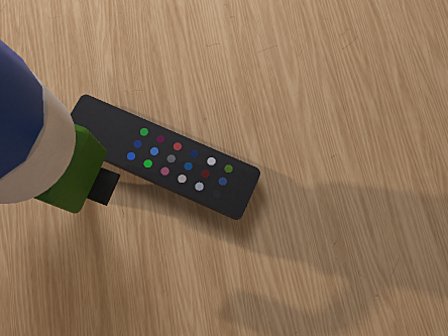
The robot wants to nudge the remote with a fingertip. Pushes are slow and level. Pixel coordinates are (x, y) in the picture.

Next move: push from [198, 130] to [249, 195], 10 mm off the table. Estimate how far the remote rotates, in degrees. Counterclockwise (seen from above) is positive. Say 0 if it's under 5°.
-15
